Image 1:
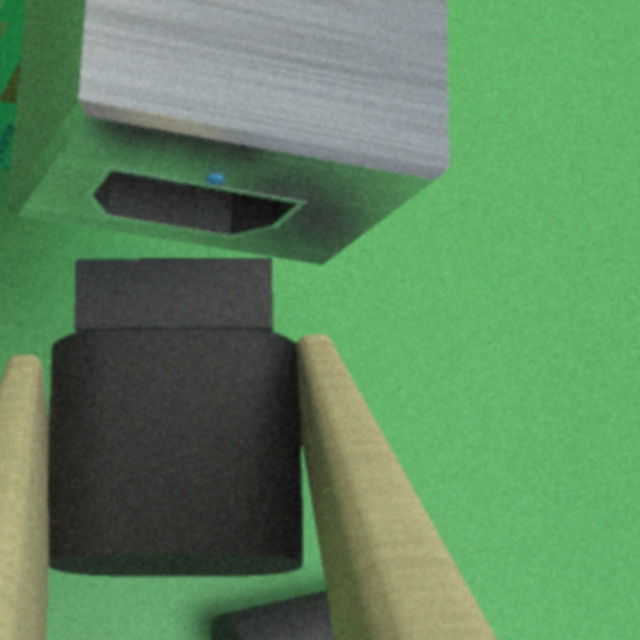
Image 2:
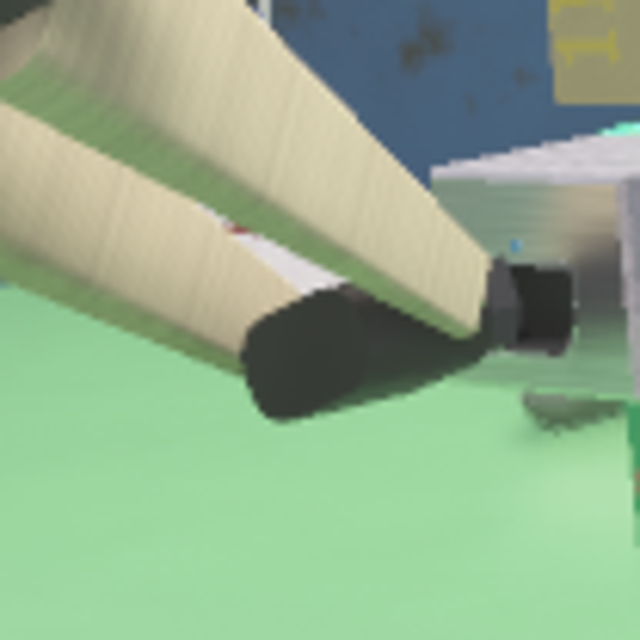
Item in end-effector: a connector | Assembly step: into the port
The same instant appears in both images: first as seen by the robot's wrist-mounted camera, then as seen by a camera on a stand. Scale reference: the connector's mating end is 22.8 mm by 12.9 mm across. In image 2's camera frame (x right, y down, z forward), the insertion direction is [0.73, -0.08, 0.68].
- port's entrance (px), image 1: (187, 206)
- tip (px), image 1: (174, 275)
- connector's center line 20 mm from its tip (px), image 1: (174, 439)
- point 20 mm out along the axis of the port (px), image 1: (180, 363)
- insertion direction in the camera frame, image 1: [0.05, -0.94, 0.35]
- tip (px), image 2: (471, 318)
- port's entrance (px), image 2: (522, 309)
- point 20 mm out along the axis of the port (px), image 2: (424, 332)
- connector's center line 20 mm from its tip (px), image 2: (376, 339)
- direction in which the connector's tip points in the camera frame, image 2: [0.70, -0.06, 0.72]
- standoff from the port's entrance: 9.3 mm
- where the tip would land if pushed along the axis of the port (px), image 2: (516, 307)
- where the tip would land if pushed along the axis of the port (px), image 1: (177, 204)
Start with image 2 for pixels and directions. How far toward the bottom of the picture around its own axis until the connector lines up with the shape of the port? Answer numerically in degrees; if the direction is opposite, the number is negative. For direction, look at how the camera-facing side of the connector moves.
20
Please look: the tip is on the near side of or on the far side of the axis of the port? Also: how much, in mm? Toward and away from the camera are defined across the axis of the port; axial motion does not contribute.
1.3 mm to the far side
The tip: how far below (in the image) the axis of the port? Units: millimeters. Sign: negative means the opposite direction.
-0.5
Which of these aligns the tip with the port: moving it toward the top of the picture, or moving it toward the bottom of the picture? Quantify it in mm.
0.5 mm down
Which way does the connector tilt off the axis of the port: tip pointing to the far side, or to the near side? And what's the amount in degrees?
3 degrees to the far side
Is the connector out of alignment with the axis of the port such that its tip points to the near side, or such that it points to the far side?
far side
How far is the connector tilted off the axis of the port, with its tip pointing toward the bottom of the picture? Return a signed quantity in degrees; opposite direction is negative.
0
